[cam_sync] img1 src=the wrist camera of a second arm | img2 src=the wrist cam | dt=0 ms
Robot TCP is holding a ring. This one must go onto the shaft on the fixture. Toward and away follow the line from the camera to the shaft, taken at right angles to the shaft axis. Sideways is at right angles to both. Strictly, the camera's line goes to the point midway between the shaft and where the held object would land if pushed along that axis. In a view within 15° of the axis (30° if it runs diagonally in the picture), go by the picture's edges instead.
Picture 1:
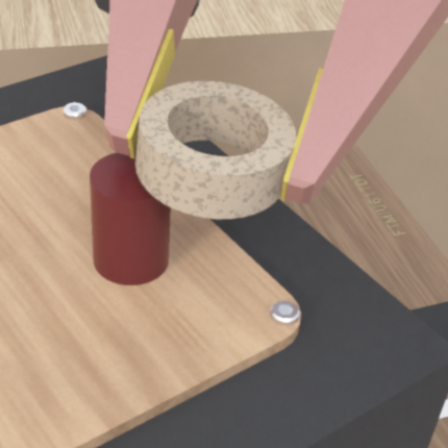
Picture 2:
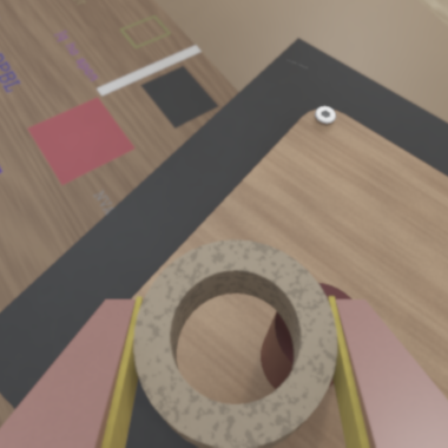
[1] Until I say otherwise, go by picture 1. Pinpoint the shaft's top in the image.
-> (130, 175)

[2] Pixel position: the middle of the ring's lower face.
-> (211, 169)

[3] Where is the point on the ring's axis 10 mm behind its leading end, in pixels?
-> (217, 132)

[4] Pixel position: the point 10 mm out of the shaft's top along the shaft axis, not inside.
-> (130, 137)

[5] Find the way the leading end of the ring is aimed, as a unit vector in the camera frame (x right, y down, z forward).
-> [-0.11, 0.71, 0.69]

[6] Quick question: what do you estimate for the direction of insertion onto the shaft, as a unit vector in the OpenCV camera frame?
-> [-0.05, 0.73, 0.68]

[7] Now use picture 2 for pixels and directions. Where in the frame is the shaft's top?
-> (320, 327)

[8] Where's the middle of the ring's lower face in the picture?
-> (235, 350)

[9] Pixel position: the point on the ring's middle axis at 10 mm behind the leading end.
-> (235, 335)

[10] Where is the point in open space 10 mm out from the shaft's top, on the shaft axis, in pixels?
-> (332, 310)

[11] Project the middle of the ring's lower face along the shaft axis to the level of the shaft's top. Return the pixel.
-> (234, 353)

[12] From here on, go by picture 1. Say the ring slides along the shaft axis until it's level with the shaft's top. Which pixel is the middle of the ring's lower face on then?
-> (210, 177)

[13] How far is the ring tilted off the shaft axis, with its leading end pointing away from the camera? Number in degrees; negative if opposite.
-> 1

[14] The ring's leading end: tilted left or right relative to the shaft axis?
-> Left

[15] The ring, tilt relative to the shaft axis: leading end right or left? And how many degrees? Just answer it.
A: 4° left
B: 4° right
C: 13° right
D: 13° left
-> A

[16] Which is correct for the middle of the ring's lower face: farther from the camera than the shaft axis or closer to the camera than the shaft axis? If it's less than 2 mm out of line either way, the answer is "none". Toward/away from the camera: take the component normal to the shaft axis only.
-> none
